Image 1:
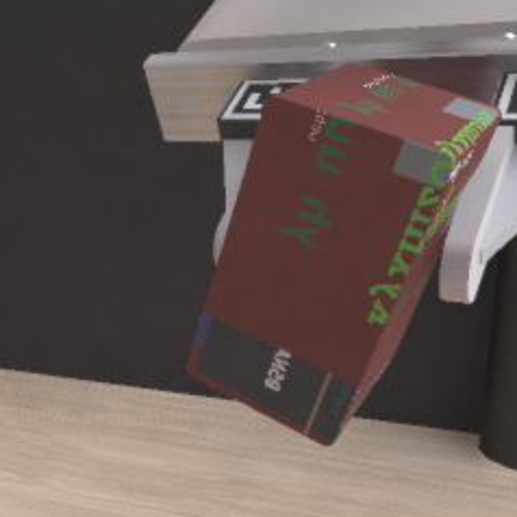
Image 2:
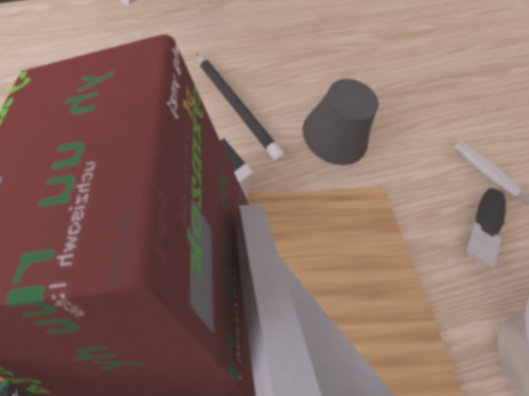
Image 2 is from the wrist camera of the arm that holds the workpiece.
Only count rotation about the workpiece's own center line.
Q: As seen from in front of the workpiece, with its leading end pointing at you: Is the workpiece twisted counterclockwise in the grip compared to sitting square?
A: no
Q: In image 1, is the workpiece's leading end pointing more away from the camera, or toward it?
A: toward
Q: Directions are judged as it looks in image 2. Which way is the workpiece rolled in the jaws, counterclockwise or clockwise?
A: counterclockwise
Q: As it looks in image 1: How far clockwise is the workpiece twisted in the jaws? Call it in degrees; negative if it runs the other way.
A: +18
